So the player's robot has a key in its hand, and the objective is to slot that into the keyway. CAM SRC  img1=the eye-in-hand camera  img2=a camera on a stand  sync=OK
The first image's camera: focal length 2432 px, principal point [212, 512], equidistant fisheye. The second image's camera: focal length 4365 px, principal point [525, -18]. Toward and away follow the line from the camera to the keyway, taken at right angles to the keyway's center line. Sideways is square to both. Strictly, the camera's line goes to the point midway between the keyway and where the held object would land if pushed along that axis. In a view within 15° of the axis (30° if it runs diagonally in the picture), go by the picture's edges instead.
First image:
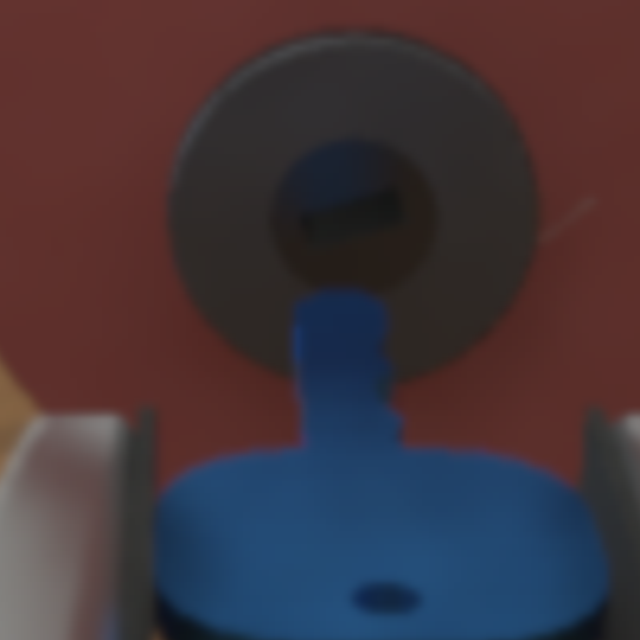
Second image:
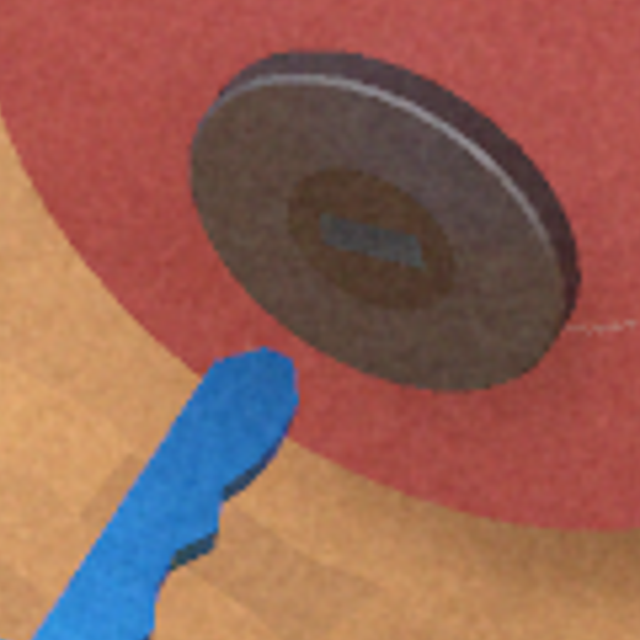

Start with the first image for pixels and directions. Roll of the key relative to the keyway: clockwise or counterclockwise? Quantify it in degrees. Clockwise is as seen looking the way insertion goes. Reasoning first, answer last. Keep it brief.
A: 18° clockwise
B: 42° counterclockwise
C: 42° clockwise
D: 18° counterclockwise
Across its tip, its midline runs from [326, 305] to [355, 305]
Matched to the keyway, that would run from [326, 309] to [354, 300]
So it's rolled about 18° clockwise
Final answer: A
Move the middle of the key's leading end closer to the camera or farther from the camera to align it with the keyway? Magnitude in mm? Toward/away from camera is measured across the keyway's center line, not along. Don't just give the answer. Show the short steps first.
The first image: tip at [340, 305], keyway at [354, 219]
The second image: tip at [277, 364], keyway at [371, 240]
Let g be the gap along the axis, d the offset away from the first image's camera, and s the offset to the right in the first image
s ≈ -1.5 mm
In the first image it looks 6.3 mm out along the axis: 0.32 g + 0.95 d + 0.01 s = 6.3
In the second image it looks 10.6 mm out along the axis: 0.79 g + 0.59 d - 0.19 s = 10.6
Solving: g = 10.8 mm, d = 3.0 mm
Final answer: 3.0 mm closer
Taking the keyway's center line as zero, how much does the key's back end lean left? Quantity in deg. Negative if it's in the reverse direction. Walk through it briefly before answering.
Tip at [340, 305]
50 mm back along its center line: [384, 617]
If it were straight, that would be at [362, 622]
The difference has a component of 22.3 px right
At about 18.04 px/mm, that's 22.3 / 18.04 = 1.2 mm
Its back end leans asin(1.2 / 50) = 1° that way, so its tip points left
Final answer: -1
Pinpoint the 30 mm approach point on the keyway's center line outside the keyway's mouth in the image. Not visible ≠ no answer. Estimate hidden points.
[367, 362]
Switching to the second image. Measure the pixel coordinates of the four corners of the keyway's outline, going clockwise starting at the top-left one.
[318, 211], [419, 236], [424, 269], [324, 244]
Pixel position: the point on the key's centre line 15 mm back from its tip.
[179, 517]
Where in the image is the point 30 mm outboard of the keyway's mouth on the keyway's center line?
[167, 540]
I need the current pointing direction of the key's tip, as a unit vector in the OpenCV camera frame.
[0.40, -0.62, 0.68]
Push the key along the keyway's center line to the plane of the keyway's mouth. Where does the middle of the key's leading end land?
[348, 259]
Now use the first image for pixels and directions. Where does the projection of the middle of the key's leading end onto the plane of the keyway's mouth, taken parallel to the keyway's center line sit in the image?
[337, 256]
